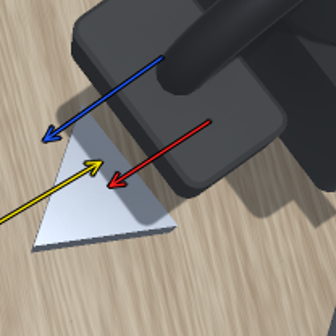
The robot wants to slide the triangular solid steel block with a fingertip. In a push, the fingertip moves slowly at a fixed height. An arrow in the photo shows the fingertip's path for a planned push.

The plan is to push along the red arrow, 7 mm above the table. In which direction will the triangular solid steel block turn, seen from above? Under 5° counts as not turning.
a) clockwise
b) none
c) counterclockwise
b
